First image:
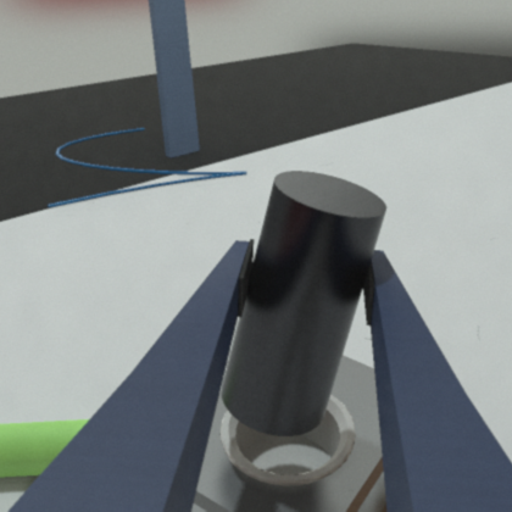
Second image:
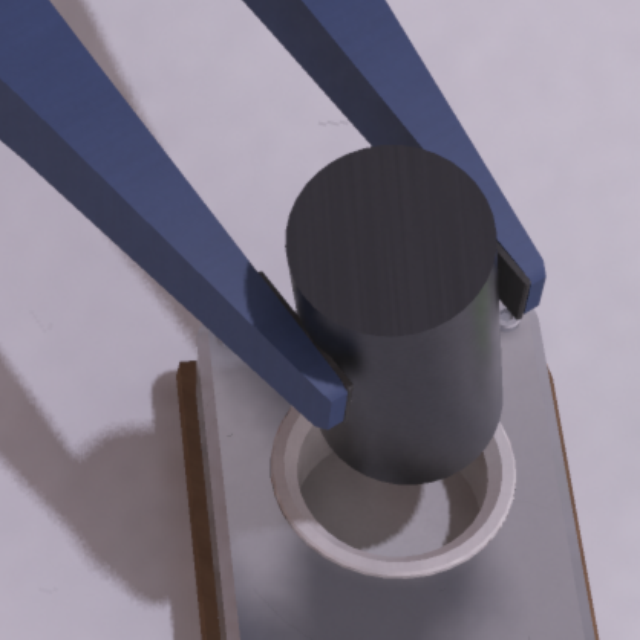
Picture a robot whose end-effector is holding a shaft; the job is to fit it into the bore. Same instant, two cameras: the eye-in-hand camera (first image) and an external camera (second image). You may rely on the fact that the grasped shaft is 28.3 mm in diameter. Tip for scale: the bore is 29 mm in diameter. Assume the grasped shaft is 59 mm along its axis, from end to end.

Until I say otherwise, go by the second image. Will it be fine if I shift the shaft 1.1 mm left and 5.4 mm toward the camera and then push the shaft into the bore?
No. Tilt the shaft's back end 4 degrees right and 11 degrees away from the camera, pivoting on its tip. Then make that move, and push it straight in.
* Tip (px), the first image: (273, 398)
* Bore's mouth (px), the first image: (288, 426)
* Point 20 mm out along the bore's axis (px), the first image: (292, 366)
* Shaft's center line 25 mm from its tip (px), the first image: (296, 316)
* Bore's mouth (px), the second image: (392, 466)
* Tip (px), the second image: (407, 396)
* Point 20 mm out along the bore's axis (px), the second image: (399, 398)
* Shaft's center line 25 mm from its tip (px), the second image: (400, 334)
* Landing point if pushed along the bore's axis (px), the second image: (403, 436)
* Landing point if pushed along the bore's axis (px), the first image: (271, 434)
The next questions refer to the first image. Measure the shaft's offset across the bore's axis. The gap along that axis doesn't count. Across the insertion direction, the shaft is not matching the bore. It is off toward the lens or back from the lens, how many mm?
Toward the lens, 3.2 mm.
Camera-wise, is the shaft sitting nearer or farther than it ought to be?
nearer
